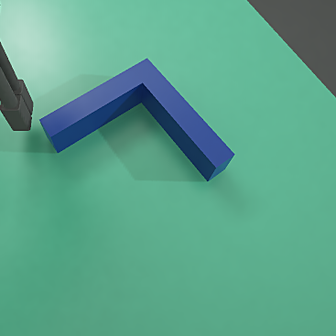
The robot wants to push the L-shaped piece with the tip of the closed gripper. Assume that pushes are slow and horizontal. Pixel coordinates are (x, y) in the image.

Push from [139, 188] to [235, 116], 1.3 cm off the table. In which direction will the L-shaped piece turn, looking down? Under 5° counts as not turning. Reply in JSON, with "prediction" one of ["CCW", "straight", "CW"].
{"prediction": "CCW"}

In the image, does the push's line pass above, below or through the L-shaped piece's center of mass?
Below it
